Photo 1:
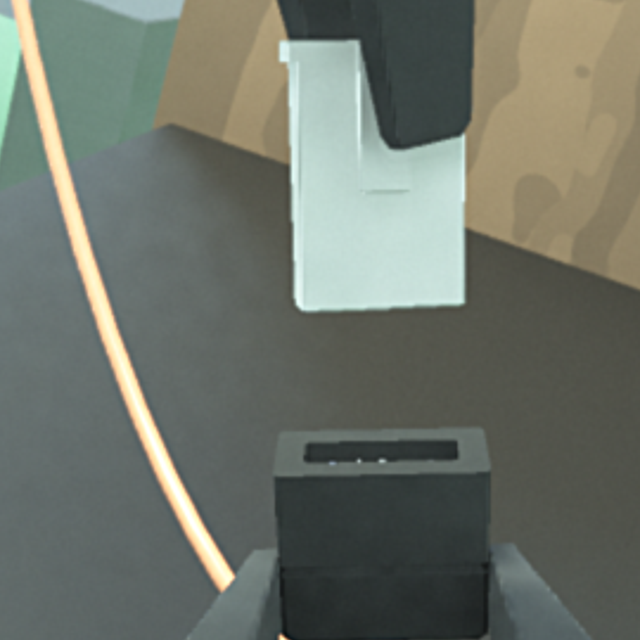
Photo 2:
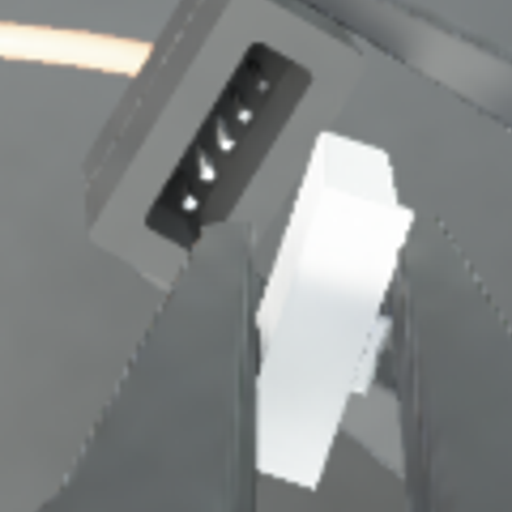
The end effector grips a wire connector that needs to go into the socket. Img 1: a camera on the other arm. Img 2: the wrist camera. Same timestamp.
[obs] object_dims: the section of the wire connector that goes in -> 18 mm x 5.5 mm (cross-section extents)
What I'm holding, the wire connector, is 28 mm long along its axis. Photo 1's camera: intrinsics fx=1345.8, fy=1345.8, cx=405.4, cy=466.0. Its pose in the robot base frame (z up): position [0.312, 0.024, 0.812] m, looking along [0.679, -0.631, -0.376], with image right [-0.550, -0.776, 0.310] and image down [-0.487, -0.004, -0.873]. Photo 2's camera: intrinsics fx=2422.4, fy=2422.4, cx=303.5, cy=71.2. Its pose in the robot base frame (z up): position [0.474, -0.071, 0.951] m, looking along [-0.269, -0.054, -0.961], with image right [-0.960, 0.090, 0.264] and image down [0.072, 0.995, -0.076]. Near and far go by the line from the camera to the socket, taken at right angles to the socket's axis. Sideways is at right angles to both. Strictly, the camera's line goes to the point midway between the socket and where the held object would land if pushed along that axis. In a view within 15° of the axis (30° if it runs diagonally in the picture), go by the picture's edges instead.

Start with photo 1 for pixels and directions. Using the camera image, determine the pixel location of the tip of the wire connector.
[379, 305]
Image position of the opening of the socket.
[381, 451]
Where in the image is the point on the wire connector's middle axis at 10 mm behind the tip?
[378, 213]
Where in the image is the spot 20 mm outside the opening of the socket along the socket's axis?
[378, 292]
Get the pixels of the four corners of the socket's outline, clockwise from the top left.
[305, 442], [457, 439], [460, 460], [303, 463]
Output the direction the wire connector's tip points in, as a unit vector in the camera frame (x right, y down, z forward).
[0.01, 0.96, 0.29]
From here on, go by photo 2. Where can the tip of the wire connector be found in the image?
[317, 250]
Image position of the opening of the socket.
[228, 149]
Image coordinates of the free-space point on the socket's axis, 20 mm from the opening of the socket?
[251, 213]
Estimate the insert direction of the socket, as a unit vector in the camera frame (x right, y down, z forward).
[-0.12, -0.22, 0.97]
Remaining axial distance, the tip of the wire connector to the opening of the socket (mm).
20.4 mm
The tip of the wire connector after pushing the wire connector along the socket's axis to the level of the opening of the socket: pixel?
[287, 181]
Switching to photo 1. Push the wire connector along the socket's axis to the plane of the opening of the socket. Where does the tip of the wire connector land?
[382, 471]
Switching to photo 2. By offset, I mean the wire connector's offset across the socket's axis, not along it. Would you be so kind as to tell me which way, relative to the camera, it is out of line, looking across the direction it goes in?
Away from the camera
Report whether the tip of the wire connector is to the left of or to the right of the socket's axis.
right
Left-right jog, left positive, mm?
3.6 mm
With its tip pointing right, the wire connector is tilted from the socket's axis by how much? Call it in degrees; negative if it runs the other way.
+5
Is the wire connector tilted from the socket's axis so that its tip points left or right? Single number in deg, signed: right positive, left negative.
+5
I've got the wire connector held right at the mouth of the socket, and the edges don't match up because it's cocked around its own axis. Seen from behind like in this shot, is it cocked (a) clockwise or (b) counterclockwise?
b
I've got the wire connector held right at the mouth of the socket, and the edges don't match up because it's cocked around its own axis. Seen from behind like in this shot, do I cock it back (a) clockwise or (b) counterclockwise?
a
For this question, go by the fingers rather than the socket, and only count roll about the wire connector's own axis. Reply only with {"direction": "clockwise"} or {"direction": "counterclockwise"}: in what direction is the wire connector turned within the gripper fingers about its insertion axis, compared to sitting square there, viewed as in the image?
{"direction": "clockwise"}
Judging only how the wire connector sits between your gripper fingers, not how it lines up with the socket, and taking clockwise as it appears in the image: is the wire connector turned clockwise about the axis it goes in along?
Yes
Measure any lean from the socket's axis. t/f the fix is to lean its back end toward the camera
false
